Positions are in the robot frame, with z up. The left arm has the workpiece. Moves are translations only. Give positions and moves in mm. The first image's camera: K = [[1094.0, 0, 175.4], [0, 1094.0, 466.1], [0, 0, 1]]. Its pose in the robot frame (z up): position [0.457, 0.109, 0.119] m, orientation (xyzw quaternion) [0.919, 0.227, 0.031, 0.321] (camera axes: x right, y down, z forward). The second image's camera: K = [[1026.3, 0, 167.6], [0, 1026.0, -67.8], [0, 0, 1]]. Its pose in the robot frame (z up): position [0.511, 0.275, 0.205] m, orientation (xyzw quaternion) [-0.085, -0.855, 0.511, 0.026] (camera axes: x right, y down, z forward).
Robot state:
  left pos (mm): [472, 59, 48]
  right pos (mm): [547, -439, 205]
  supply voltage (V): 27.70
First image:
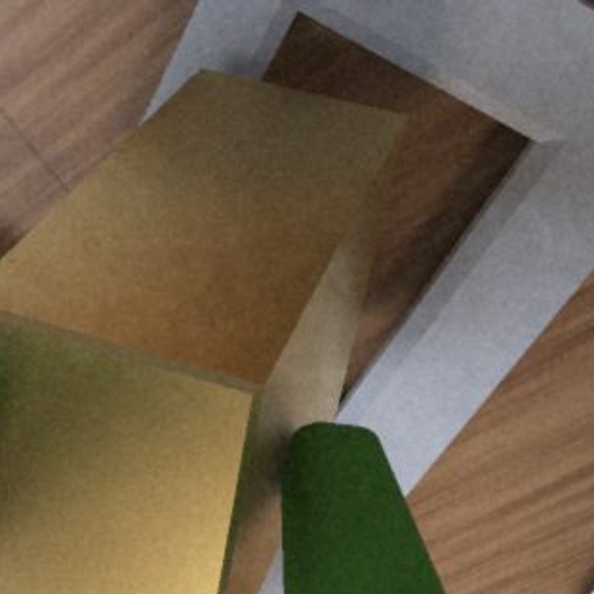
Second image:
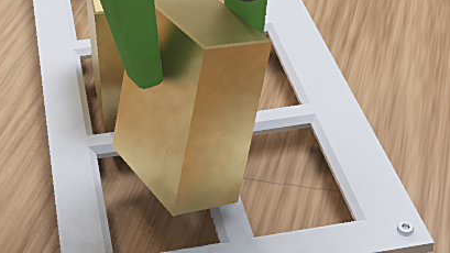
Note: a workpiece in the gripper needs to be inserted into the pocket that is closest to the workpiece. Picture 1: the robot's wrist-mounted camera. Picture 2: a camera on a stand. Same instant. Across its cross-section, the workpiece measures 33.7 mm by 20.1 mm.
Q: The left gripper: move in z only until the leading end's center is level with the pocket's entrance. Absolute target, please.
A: [472, 59, 42]
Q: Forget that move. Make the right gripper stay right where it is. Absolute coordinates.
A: [547, -439, 205]
